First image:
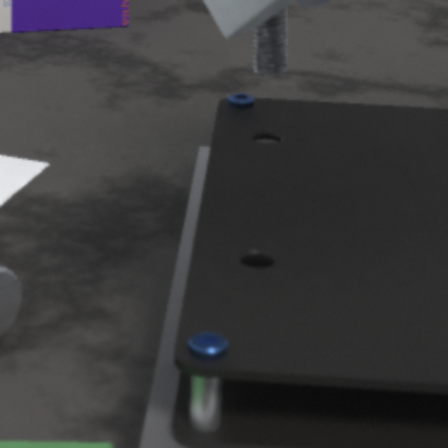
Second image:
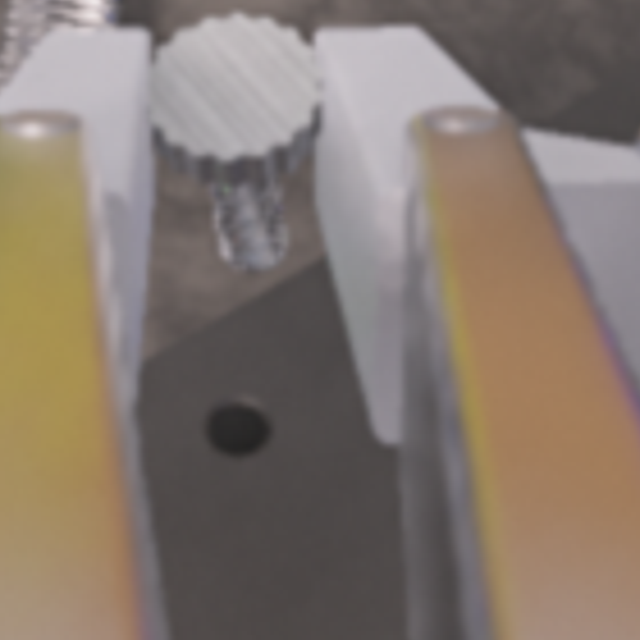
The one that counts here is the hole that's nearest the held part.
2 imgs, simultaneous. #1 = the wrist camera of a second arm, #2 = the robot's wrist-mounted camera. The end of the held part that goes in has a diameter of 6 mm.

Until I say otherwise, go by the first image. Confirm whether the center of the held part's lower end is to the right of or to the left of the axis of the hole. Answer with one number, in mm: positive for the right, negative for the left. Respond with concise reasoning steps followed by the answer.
Tip at [270, 70], hole at [257, 258]
Gap along the axis ≈ 36.6 mm
Pushed straight in, it lands at [259, 257]
Its miss has a component of 2.3 px to the right
Scale that way ≈ 5.4 px/mm
Offset = 2.3 / 5.4 = 0.4 mm
=> 0.4
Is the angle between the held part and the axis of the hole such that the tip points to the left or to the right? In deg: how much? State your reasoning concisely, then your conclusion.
Tip at [270, 70]
10 mm back along its center line: [270, 16]
If it were straight, that would be at [273, 15]
The difference has a component of 3.1 px to the left
At about 5.8 px/mm, that's 3.1 / 5.8 = 0.5 mm
Its top leans asin(0.5 / 10) = 3° that way, so its tip points to the right
=> 3 deg right
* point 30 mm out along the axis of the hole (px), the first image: [265, 106]
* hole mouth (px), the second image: [239, 426]
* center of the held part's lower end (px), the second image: [253, 245]
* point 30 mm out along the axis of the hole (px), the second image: [243, 283]
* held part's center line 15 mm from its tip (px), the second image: [241, 149]
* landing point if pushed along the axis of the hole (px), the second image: [246, 426]
